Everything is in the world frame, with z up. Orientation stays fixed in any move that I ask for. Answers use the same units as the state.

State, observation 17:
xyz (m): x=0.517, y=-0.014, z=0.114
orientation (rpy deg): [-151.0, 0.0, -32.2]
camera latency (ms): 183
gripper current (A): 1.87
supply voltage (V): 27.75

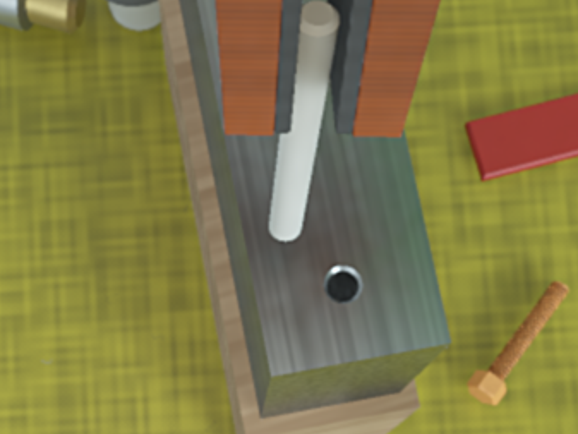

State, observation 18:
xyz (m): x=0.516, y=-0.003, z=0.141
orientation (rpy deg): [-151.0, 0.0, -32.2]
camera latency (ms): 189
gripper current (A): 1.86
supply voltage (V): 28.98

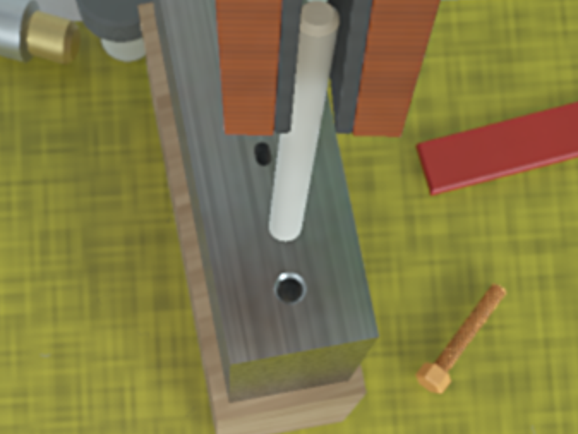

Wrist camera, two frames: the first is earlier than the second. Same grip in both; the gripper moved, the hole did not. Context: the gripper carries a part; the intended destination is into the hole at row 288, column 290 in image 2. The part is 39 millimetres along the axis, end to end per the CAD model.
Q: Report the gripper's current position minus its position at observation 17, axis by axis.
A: x=-0.001, y=0.011, z=0.027
